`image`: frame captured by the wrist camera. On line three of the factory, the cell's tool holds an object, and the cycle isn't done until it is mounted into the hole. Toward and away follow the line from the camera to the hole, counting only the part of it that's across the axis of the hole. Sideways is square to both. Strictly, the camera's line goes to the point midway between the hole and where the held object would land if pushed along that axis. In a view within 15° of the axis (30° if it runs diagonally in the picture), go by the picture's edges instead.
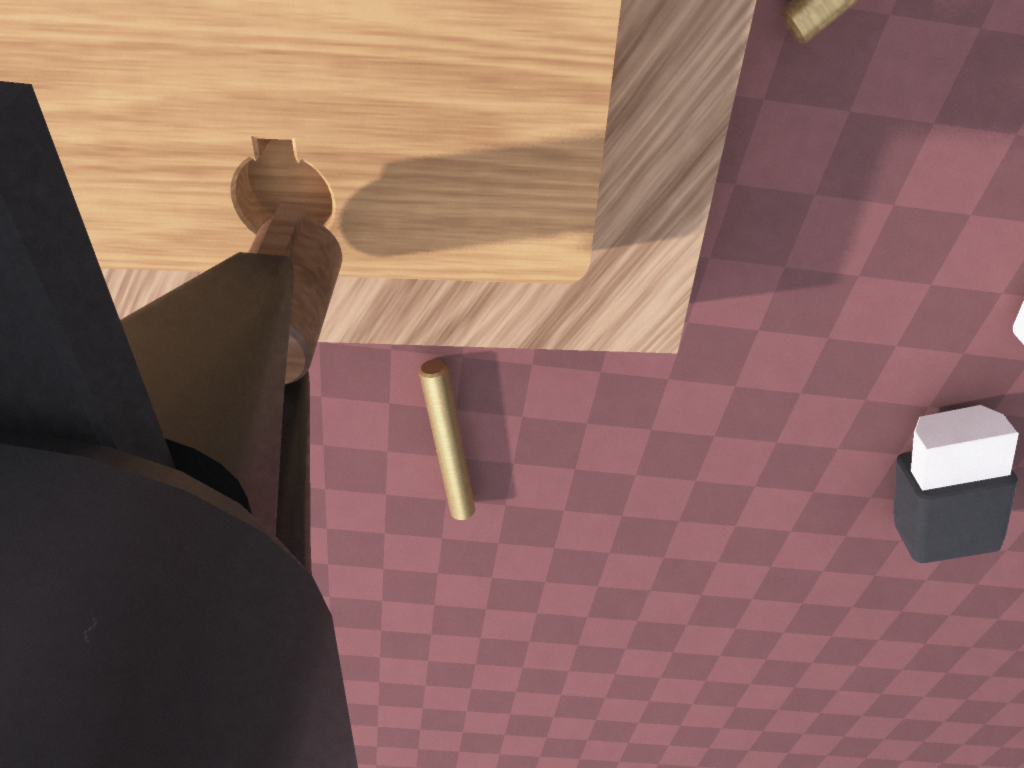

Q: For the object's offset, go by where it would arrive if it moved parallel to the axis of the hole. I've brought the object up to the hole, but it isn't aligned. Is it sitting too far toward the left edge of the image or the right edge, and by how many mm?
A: The right edge, 6.4 mm
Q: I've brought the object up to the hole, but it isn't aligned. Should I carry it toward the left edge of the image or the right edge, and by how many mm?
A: The left edge, 6.4 mm
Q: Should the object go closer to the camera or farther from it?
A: Closer
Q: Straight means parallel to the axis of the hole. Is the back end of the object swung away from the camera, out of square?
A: Yes
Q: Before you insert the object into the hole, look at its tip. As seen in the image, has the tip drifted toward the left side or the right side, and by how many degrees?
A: The left side, 3 degrees
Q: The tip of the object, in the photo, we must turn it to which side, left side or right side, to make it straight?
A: right
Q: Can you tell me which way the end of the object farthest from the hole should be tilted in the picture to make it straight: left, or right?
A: Left
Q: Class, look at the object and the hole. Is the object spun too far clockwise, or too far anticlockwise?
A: clockwise
